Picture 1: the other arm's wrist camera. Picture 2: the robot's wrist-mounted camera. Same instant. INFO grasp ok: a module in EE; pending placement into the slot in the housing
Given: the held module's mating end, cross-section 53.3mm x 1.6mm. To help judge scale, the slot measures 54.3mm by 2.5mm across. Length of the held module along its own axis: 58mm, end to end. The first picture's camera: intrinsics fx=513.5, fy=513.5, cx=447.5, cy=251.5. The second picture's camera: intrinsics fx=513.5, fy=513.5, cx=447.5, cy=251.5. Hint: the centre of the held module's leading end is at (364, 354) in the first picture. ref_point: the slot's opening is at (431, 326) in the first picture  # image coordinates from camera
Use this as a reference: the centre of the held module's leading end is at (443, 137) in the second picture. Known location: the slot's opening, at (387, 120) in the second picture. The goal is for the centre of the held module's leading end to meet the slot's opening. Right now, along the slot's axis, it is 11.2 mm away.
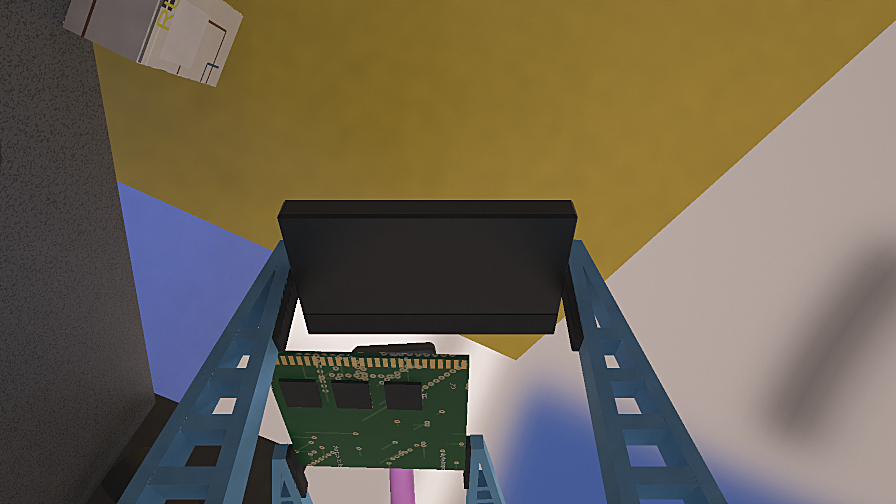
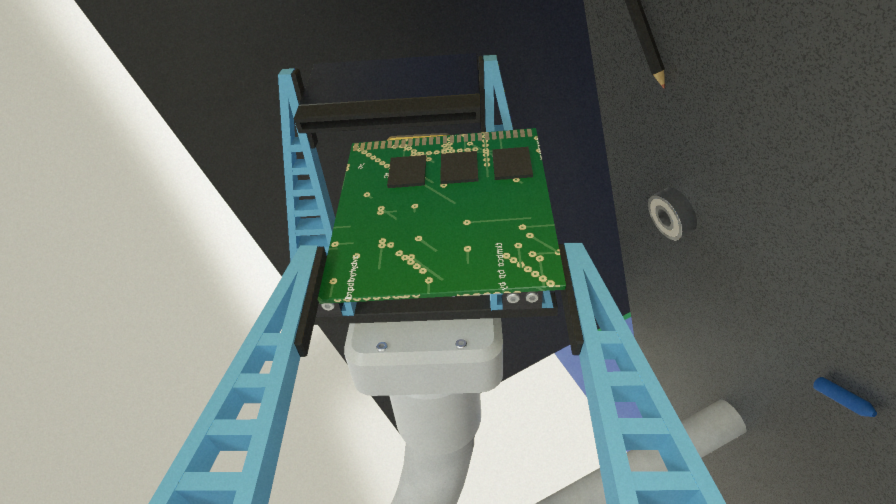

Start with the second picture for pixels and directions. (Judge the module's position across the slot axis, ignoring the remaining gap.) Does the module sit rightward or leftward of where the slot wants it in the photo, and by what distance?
Rightward, 17 mm

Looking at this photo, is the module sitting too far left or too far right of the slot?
It's sitting too far right.

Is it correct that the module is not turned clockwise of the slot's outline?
Yes

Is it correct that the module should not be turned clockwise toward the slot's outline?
No

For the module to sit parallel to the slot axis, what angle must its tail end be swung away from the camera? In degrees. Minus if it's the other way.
0.0

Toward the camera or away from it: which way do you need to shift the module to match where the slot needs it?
Away

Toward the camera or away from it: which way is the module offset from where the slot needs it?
Toward

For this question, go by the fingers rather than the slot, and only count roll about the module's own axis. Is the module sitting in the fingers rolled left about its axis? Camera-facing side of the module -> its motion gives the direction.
Yes
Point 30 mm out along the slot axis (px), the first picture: (433, 398)
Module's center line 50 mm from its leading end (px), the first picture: (380, 454)
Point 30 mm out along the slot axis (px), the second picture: (377, 184)
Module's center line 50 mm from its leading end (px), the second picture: (440, 268)
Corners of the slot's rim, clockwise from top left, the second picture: (299, 122), (475, 111), (476, 119), (302, 129)
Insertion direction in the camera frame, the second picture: [0.01, -0.74, 0.68]
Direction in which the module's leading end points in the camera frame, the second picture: [0.01, -0.74, 0.68]
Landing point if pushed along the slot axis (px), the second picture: (443, 116)
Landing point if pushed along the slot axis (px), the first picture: (359, 324)
